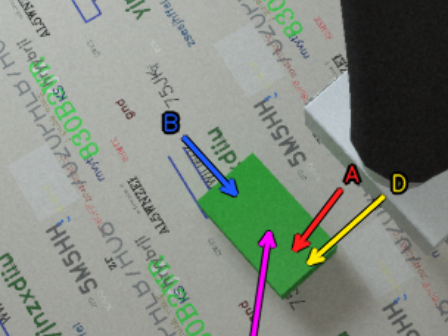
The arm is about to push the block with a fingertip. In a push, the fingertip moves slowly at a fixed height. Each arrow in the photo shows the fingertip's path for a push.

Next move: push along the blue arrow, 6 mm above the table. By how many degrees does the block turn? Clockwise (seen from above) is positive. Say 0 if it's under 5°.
0
